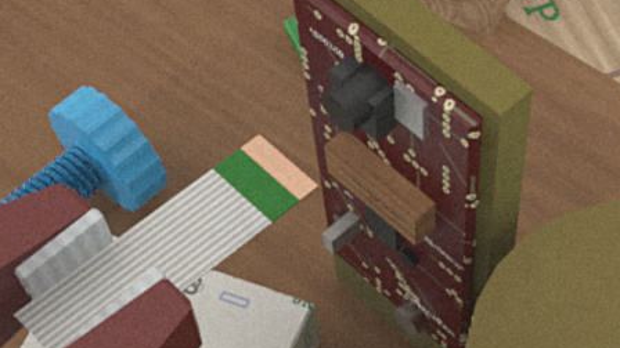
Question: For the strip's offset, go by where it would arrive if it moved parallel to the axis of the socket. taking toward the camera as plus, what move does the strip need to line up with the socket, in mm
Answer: -6.7 mm
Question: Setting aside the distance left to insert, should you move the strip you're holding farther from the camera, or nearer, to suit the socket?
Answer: Farther
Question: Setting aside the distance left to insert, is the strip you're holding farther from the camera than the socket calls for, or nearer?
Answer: Nearer
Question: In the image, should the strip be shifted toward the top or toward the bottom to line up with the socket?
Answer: Toward the bottom
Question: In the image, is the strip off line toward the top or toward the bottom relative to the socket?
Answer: Toward the top
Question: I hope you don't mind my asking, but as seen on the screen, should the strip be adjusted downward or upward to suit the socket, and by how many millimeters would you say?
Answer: Downward, 13.0 mm
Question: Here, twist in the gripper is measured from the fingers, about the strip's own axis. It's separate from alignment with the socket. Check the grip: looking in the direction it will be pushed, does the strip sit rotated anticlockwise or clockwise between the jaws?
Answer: It sits rotated anticlockwise between the jaws.
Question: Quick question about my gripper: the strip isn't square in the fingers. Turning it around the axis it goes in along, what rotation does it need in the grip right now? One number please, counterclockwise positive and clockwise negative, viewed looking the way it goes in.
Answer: -6°
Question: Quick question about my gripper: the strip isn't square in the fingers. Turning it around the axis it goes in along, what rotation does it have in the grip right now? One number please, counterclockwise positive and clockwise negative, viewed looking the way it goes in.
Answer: 6°
